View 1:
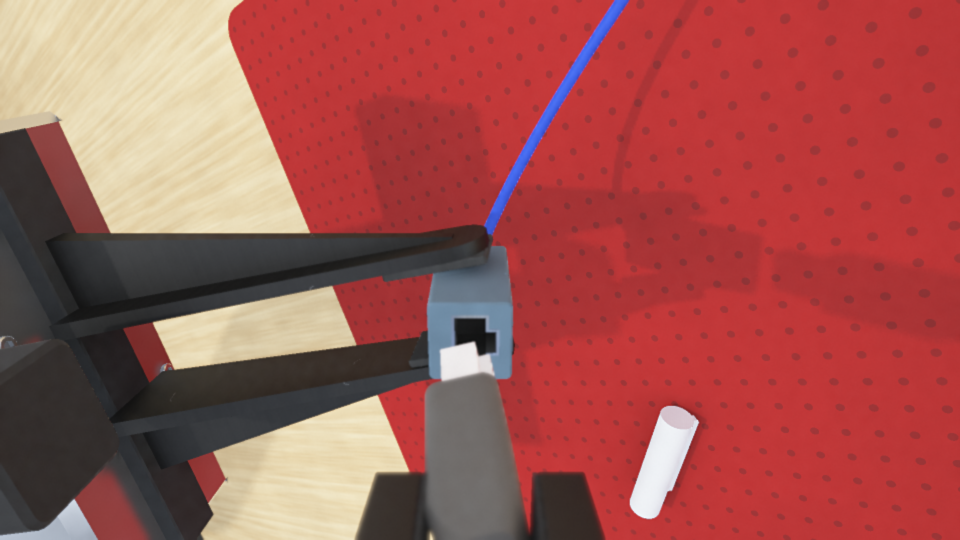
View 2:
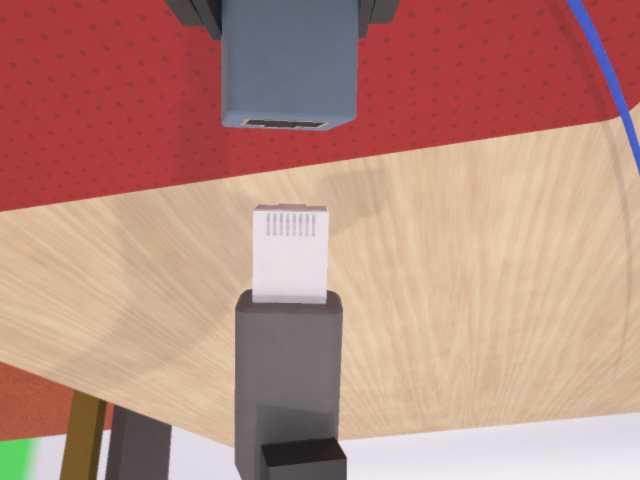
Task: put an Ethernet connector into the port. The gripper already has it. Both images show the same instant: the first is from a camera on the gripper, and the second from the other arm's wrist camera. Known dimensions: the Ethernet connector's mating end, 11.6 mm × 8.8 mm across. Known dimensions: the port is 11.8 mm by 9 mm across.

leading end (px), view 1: (464, 370)
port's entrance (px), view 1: (470, 342)
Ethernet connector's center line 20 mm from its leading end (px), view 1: (470, 434)
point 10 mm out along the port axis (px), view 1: (469, 366)
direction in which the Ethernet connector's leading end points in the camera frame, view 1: [-0.08, -0.38, 0.92]
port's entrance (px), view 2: (284, 123)
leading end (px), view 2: (291, 207)
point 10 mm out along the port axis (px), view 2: (284, 186)
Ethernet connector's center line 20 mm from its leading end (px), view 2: (289, 327)
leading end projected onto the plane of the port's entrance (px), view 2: (292, 122)
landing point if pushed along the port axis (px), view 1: (465, 338)

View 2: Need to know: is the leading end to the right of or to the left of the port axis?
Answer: right

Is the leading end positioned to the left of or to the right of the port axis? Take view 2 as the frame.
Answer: right

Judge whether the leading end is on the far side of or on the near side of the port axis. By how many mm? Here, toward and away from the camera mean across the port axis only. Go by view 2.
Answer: 0.8 mm to the near side

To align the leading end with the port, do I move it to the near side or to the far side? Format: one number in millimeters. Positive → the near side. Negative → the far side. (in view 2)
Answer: -0.8

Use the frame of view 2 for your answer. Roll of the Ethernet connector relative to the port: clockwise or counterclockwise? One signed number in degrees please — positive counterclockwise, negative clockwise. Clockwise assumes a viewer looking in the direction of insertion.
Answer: 12

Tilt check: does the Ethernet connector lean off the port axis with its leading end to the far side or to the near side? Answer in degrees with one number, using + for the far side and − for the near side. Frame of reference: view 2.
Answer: -4

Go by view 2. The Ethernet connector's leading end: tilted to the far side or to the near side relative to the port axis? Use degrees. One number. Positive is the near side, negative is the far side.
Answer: 4

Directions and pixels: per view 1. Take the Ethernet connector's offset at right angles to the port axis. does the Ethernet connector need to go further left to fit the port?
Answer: no
